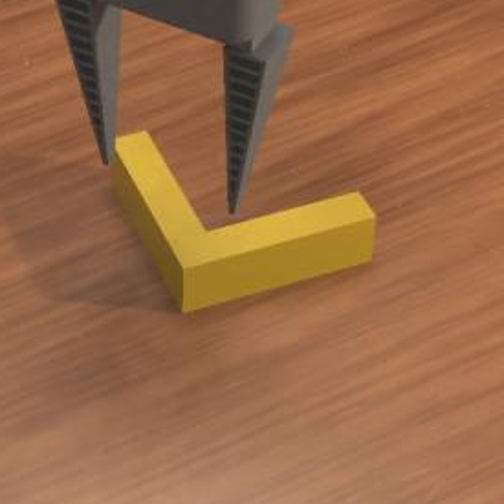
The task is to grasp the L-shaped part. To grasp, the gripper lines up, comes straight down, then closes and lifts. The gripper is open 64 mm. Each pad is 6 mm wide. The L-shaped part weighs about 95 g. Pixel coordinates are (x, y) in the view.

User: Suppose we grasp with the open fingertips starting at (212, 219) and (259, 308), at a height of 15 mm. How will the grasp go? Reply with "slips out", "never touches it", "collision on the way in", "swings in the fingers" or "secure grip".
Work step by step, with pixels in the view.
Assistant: Way in: clear.
The fingers overlap it by 15 mm from their tips.
Width at the pads: 19 mm
Once gripped, the pads press on it head-on.
Weight: about 95 g
Center of mass: (219, 231), 22 mm horizontally from the middle of where it's gripped
The pads can hold that.
Answer: secure grip
